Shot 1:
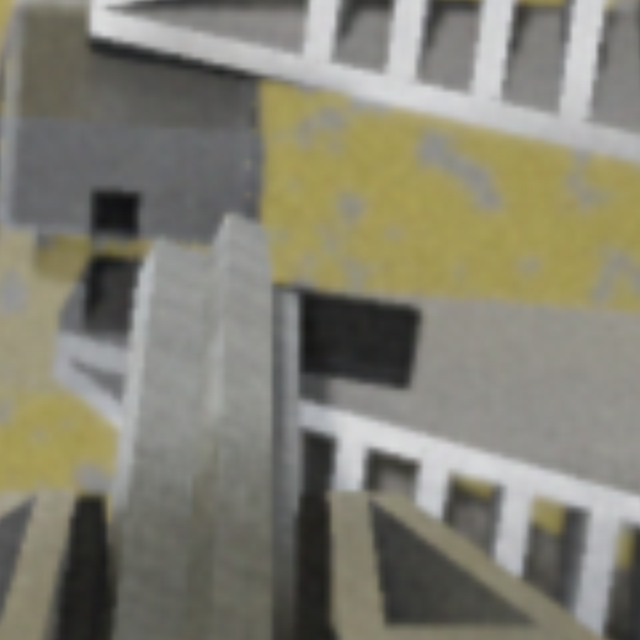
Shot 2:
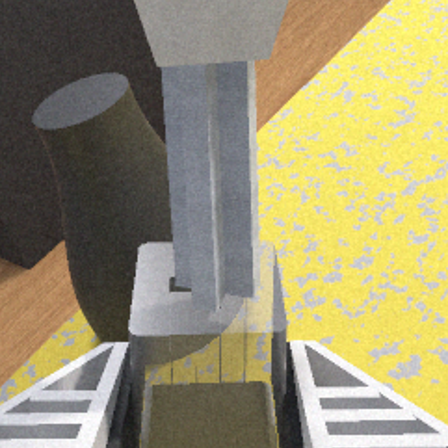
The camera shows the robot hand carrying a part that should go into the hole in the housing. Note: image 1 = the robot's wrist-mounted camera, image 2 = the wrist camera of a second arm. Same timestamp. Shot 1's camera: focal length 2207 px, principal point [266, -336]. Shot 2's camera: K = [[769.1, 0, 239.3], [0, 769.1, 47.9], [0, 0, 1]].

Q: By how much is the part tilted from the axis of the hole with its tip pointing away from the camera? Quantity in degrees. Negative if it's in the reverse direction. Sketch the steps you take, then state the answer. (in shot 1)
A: Tip at [218, 285]
20 mm back along its center line: [207, 505]
If it were straight, that would be at [216, 490]
The difference has a component of 15.5 px further from the camera
At about 21.79 px/mm, that's 15.5 / 21.79 = 0.7 mm
Its back end leans asin(0.7 / 20) = 2° that way, so its tip points nearer to the camera
=> -2
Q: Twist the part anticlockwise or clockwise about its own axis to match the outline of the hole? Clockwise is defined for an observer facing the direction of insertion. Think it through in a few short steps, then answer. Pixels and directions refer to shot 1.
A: Across its tip, its midline runs from [148, 255] to [287, 314]
Matched to the hole, that would run from [141, 279] to [294, 291]
So it's rolled about 20° clockwise
=> Anticlockwise
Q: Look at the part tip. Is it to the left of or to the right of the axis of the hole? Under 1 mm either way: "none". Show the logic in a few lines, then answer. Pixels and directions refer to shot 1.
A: Tip at [218, 285], hole at [111, 262]
Gap along the axis ≈ 4.0 mm
Pushed straight in, it lands at [218, 252]
Its miss has a component of 106.3 px to the right
Scale that way ≈ 18.77 px/mm
Offset = 106.3 / 18.77 = 5.7 mm
=> Right
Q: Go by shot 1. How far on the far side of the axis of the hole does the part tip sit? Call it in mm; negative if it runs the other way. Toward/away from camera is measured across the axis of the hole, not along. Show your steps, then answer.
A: Shot 1: tip at [218, 285], hole at [111, 262]
Shot 2: tip at [218, 284], hole at [207, 283]
Let g be the gap along the axis, d the offset away from shot 1's camera, and s the offset to the right in shot 1
s ≈ 5.7 mm
In shot 1 it looks 0.6 mm out along the axis: 0.41 g + 0.91 d - 0.05 s = 0.6
In shot 2 it looks -0.1 mm out along the axis: 0.8 g - 0.01 d - 0.6 s = -0.1
Solving: g = 4.1 mm, d = -0.9 mm
=> -0.9
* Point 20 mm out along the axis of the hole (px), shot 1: [87, 454]
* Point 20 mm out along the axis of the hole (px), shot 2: [206, 110]
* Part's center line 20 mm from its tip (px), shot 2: [209, 94]
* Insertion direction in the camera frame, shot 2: [-0.01, 0.94, 0.34]
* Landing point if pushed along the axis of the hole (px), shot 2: [218, 319]
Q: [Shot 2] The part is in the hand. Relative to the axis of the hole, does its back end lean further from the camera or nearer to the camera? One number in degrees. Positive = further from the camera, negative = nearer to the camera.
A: +1
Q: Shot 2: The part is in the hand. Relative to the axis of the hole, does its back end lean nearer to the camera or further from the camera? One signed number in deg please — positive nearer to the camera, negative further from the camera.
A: -1
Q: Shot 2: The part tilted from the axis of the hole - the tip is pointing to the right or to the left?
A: Right
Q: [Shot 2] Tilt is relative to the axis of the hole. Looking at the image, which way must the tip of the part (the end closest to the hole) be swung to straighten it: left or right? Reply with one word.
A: left
